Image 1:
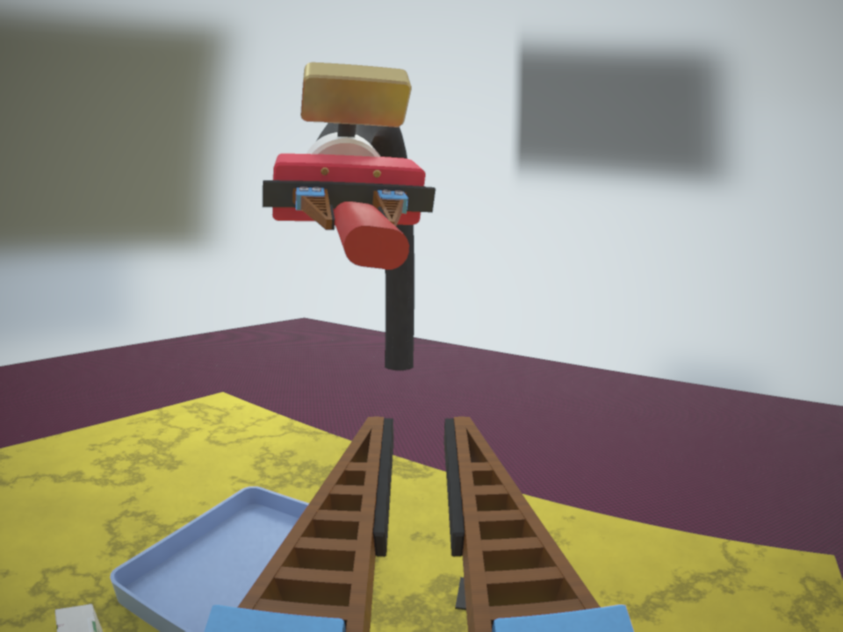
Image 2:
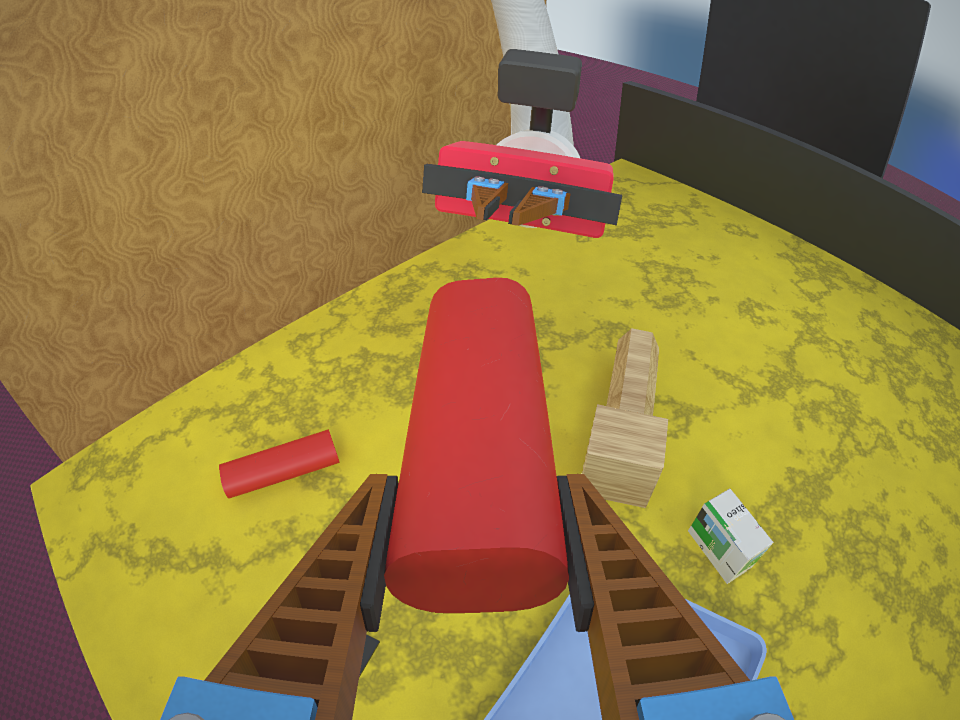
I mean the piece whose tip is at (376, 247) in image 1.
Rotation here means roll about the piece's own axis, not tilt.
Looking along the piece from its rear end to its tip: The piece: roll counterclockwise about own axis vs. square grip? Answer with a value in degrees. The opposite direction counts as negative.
5
